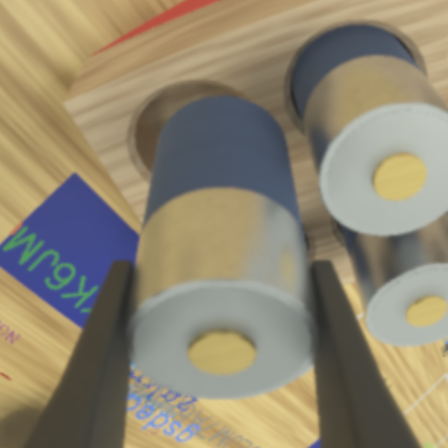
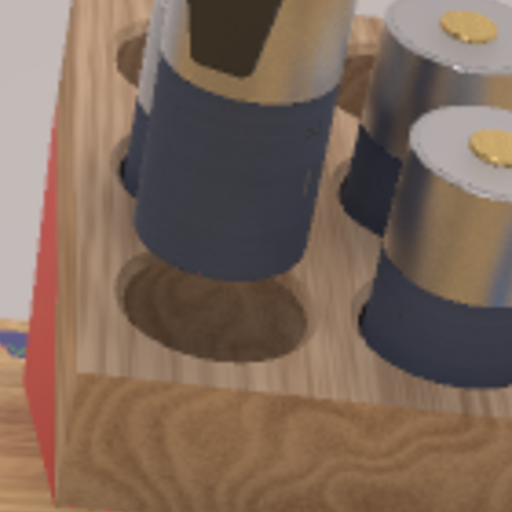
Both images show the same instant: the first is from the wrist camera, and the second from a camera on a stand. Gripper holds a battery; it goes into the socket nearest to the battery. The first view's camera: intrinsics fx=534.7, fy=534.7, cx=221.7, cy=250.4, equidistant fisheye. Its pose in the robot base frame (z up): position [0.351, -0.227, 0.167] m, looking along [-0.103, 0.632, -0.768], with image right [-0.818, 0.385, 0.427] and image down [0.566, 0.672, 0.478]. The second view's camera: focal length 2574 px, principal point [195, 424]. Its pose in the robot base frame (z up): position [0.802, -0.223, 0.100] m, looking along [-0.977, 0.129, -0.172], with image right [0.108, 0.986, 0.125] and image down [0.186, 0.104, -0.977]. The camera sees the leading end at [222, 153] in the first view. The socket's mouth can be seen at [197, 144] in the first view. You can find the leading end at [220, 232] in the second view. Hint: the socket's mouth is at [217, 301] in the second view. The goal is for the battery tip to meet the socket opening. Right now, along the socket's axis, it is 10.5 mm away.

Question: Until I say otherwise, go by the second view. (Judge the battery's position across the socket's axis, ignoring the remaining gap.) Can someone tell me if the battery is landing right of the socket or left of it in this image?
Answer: It's landing left of it.
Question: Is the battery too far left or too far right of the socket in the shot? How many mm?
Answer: Left, 1.9 mm
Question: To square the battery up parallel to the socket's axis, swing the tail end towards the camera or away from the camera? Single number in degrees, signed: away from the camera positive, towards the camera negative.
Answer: 0
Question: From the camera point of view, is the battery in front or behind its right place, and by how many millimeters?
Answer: Behind, 7.2 mm
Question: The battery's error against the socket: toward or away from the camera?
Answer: Away
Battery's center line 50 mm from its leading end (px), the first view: [222, 301]
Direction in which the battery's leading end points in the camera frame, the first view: [0.00, -0.67, 0.74]
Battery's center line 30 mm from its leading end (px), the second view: [245, 94]
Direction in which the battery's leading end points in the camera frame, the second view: [-0.14, 0.79, 0.60]
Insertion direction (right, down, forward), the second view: [-0.16, 0.79, 0.60]
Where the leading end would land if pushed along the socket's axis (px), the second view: [211, 278]
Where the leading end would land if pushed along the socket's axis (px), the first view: [221, 132]
